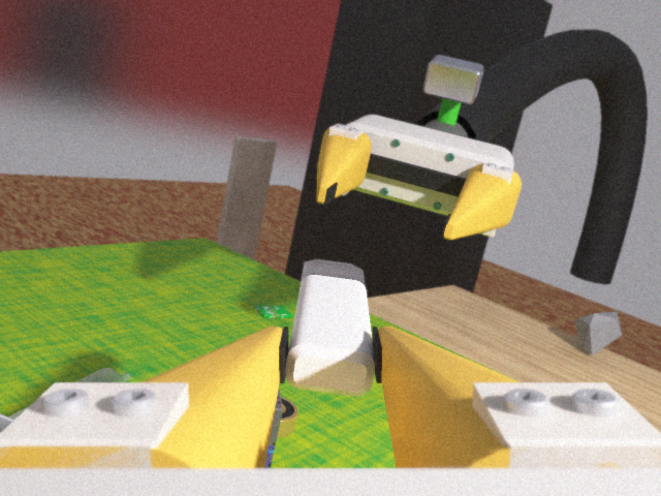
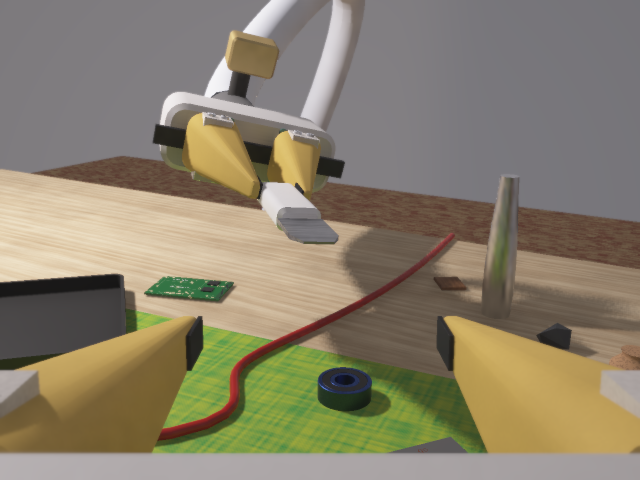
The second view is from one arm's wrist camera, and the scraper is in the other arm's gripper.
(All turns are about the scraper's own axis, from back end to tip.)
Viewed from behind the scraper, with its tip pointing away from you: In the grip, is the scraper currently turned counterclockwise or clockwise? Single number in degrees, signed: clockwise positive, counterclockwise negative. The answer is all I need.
+8
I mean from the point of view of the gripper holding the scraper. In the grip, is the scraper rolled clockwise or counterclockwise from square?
Clockwise
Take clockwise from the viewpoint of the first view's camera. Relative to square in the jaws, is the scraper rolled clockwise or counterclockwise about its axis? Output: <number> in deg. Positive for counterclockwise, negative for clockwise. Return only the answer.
-8
